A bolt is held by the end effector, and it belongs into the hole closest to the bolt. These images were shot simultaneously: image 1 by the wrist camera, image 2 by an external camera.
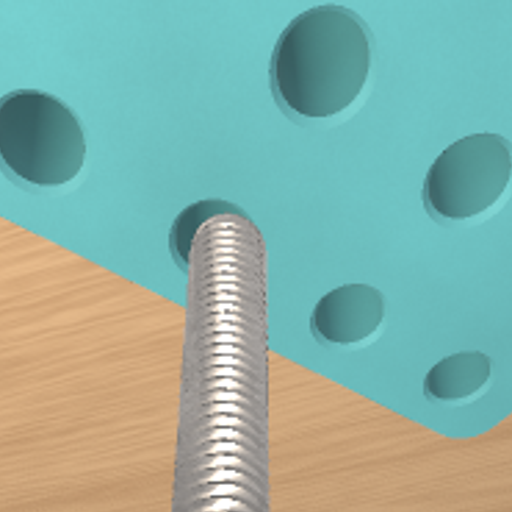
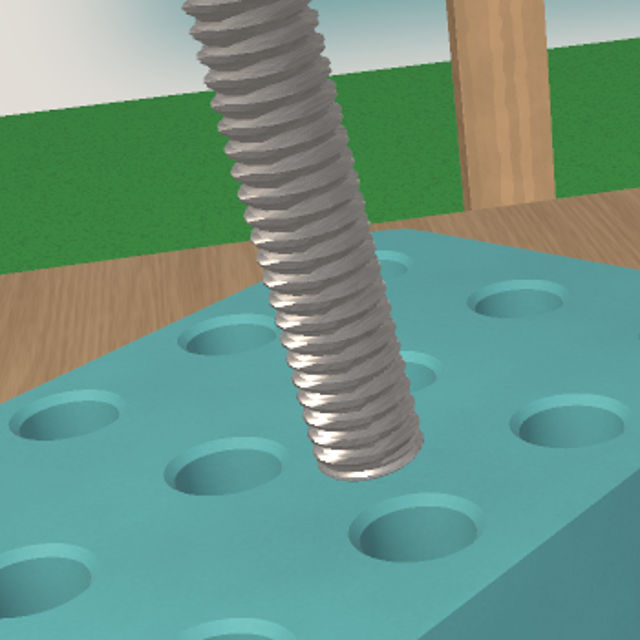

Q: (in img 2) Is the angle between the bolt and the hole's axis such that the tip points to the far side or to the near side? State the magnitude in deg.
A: far side, 2°
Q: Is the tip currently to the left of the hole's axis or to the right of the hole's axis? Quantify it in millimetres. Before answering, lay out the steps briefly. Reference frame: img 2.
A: Tip at x=371, y=454, hole at x=417, y=526
Gap along the axis ≈ 10.4 mm
Pushed straight in, it lands at x=379, y=517
Its miss has a component of 36.4 px left
Scale that way ≈ 6.93 px/mm
Offset = 36.4 / 6.93 = 5.3 mm
Final answer: left, 5.3 mm
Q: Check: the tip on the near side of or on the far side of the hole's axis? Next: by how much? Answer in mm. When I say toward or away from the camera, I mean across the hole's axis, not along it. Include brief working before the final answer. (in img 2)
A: Img 2: tip at x=371, y=454, hole at x=417, y=526
Img 1: tip at x=228, y=250, hole at x=214, y=243
Let g be the gap along the axis, d the offset away from img 2's camera, and s the offset to the right in img 2
s ≈ -5.3 mm
In img 2 it looks 10.9 mm out along the axis: 0.87 g + 0.49 d + 0.01 s = 10.9
In img 1 it looks 3.0 mm across the axis (right is positive): 0.98 d + 0.18 s = 3.0
Solving: g = 10.3 mm, d = 4.0 mm
Final answer: far side, 4.0 mm
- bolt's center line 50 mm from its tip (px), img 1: x=223, y=416
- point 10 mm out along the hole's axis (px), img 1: x=215, y=275
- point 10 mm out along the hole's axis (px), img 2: x=410, y=464
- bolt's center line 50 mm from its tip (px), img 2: x=278, y=111
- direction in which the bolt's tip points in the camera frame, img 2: [0.19, 0.82, 0.54]
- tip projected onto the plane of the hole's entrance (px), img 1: x=226, y=217
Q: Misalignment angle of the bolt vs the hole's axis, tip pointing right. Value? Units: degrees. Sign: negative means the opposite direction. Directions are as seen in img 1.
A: +3
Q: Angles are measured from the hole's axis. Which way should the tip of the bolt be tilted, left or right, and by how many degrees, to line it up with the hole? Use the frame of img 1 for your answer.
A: Left, 3 degrees
